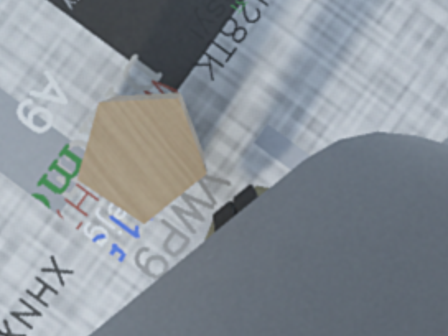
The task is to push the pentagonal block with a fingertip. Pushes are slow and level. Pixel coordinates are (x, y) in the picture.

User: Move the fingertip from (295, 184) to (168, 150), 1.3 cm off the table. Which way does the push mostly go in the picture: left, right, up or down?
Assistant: left

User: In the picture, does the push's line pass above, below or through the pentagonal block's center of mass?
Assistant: Through it

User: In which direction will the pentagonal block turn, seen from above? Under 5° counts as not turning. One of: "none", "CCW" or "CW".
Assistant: none
